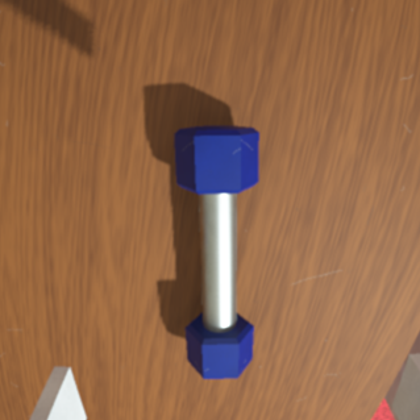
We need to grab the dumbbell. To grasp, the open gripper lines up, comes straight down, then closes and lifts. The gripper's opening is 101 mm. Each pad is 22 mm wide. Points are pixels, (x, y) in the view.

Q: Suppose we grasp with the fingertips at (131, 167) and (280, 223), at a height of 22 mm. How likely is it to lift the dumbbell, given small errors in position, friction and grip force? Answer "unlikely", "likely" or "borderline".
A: borderline
